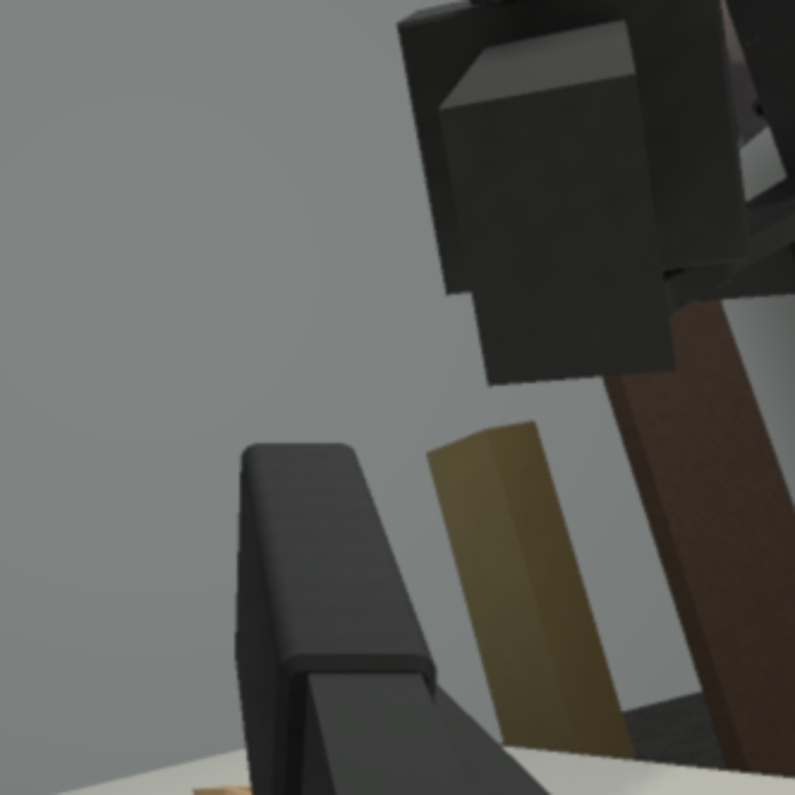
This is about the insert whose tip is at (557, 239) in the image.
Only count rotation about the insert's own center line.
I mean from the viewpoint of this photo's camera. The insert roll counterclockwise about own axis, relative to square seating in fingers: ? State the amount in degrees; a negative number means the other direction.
-11
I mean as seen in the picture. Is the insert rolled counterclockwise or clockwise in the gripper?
Clockwise
